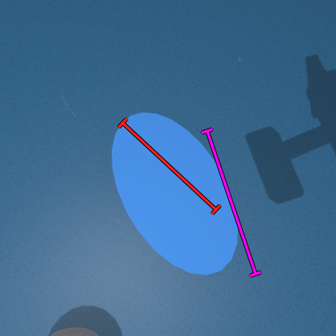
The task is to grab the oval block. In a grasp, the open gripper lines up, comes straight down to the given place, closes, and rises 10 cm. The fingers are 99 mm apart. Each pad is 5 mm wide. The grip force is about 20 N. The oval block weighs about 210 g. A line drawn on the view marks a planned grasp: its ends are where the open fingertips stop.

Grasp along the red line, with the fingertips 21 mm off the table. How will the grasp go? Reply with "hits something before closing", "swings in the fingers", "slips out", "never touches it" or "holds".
hits something before closing
